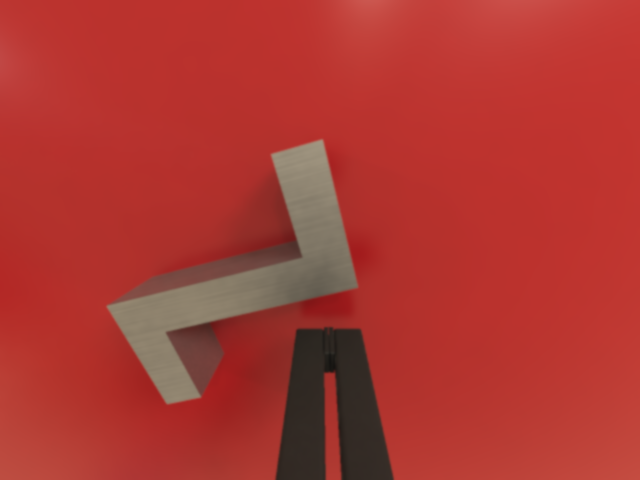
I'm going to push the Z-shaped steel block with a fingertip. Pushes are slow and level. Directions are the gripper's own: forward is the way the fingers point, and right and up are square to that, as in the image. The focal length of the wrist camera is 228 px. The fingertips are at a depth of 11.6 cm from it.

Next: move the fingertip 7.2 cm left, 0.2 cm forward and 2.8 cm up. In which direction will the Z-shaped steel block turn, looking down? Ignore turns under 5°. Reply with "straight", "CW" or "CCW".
CW

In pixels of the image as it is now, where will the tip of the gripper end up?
(176, 287)

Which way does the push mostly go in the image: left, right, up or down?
left

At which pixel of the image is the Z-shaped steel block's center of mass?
(241, 281)

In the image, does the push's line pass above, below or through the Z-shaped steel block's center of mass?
Below it

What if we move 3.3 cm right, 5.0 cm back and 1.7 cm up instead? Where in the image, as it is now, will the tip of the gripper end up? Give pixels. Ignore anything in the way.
(452, 427)
